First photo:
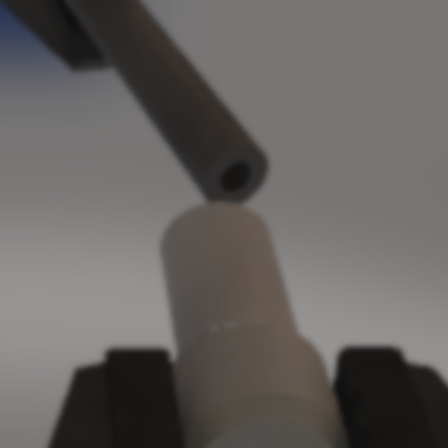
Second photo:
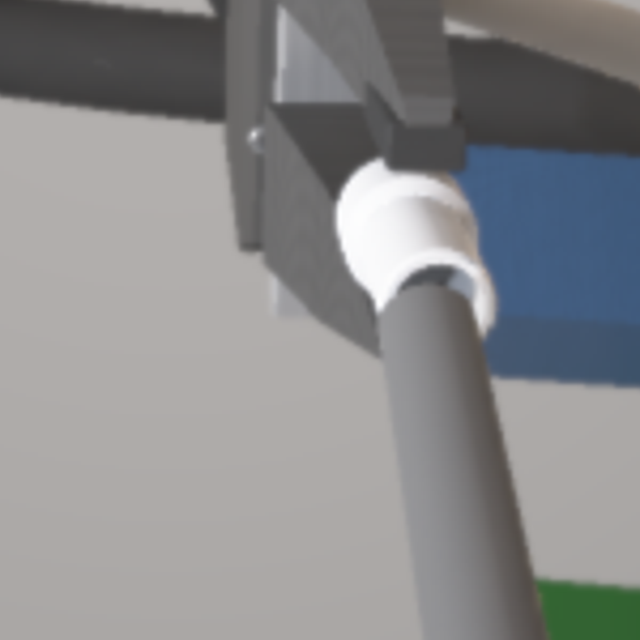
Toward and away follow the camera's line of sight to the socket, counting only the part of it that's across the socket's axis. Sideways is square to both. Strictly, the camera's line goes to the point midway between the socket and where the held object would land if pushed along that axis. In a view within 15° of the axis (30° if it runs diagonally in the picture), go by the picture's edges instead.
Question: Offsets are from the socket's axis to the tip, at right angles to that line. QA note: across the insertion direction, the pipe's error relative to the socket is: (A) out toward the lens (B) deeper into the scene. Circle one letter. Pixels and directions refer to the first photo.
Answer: B
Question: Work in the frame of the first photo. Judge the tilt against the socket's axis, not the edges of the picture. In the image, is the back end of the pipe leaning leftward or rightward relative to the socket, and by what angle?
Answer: Leftward, 19°
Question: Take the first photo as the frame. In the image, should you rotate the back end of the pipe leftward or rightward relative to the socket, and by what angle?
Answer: Rightward, 19°
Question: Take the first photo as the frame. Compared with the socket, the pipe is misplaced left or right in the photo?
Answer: Right
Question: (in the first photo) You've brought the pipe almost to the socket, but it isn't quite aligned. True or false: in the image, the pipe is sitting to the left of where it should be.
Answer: False
